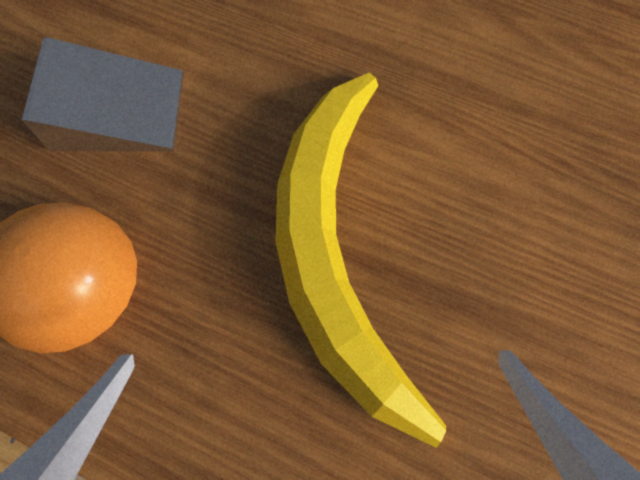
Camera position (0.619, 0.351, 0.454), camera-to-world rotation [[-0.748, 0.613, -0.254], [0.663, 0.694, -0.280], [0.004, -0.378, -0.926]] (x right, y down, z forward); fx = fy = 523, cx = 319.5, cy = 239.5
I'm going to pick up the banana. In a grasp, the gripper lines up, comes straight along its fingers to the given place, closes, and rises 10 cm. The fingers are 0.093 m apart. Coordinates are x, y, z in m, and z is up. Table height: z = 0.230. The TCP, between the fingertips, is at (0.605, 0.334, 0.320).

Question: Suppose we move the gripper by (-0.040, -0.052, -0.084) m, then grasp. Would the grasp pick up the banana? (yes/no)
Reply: yes

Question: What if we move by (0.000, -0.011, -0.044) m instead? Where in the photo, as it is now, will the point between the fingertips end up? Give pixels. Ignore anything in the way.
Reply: (295, 355)

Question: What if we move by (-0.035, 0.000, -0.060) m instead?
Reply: (385, 323)

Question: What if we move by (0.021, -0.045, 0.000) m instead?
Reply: (145, 284)

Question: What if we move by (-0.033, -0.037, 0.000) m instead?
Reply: (318, 185)

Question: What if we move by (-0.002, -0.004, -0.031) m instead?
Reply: (312, 361)

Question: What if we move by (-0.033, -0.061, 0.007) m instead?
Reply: (261, 120)

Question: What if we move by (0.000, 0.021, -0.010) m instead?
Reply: (370, 425)
